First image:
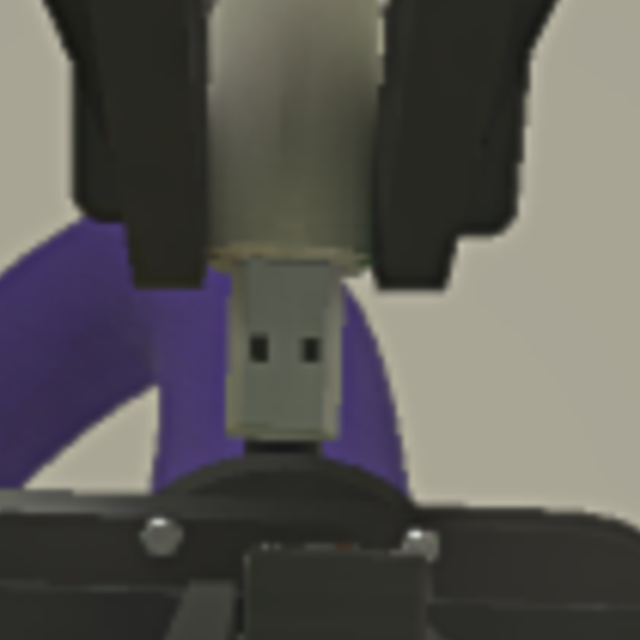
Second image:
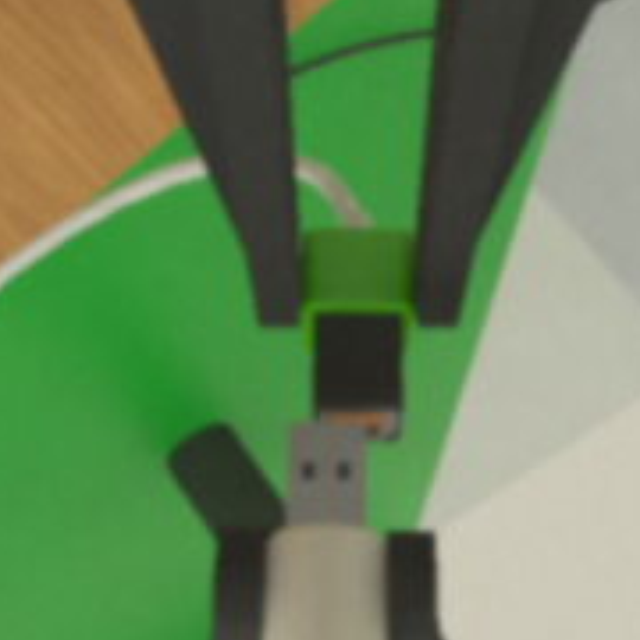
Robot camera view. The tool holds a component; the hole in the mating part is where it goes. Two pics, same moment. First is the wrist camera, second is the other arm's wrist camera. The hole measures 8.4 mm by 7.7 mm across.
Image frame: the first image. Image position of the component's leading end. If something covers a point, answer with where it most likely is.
x=281, y=435
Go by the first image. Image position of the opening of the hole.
x=335, y=548
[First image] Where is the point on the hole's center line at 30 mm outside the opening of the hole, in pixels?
x=354, y=70
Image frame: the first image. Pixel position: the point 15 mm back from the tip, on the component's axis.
x=289, y=226
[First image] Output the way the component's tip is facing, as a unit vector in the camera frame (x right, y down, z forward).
[-0.04, 1.00, -0.01]
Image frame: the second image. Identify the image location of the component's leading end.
x=327, y=435
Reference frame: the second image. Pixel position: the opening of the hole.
x=357, y=426
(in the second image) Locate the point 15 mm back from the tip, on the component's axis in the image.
x=326, y=569
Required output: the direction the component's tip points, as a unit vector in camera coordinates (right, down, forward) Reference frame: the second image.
[0.00, -0.93, 0.37]
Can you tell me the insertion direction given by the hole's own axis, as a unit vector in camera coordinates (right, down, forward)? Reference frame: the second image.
[0.00, -0.94, 0.34]
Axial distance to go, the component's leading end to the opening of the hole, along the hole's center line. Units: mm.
7.8 mm
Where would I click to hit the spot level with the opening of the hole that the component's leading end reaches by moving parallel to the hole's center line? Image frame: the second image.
x=327, y=370
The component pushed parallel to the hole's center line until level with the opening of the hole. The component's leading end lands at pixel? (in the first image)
x=277, y=544
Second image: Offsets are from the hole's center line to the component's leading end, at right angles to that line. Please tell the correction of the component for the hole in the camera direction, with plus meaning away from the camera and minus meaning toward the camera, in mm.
+15.1 mm
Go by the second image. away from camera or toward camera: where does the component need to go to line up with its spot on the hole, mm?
away from camera, 15.1 mm
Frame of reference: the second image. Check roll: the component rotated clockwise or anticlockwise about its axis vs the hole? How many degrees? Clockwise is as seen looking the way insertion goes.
0°
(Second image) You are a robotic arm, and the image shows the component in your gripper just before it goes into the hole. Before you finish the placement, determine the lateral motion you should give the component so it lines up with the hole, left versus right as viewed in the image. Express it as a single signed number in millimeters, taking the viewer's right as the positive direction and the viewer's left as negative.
+3.5 mm
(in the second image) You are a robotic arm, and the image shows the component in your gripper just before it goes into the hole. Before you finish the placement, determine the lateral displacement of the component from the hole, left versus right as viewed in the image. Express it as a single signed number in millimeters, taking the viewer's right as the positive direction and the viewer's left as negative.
-3.5 mm
